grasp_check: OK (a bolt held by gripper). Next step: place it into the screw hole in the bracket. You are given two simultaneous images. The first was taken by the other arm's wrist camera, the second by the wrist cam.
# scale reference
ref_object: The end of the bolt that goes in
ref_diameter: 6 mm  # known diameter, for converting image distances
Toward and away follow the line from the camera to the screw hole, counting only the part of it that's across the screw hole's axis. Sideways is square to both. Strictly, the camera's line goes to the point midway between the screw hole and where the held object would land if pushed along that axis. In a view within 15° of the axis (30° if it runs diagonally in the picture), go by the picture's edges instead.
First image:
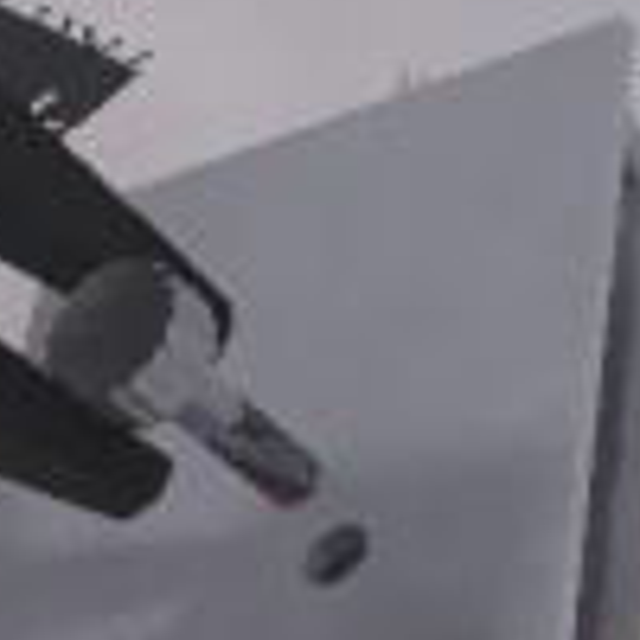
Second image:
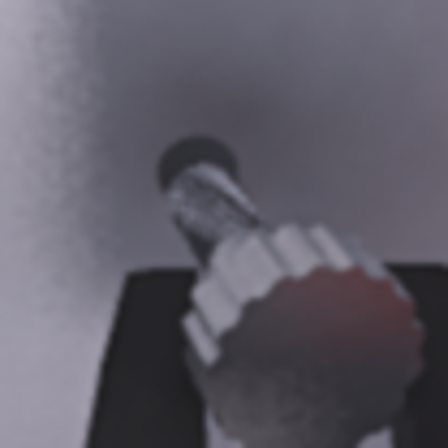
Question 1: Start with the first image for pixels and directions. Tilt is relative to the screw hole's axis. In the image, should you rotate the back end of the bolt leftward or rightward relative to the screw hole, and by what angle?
Rightward, 9°

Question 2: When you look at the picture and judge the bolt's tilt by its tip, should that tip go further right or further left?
The tip should go further left.

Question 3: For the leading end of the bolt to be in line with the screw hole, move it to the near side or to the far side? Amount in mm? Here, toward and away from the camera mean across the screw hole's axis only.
1.4 mm to the far side

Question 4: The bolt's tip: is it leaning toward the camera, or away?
away
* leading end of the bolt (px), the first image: (297, 482)
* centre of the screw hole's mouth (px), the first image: (335, 554)
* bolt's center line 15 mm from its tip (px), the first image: (200, 402)
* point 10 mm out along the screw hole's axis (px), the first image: (280, 487)
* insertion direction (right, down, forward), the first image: [0.42, 0.52, 0.74]
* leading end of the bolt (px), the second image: (202, 198)
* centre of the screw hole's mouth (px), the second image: (198, 175)
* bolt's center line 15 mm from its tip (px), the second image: (257, 278)
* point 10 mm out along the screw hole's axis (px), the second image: (204, 220)
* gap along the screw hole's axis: 10.2 mm
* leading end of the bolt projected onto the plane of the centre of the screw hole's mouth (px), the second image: (195, 153)
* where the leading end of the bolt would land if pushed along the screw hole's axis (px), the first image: (353, 551)
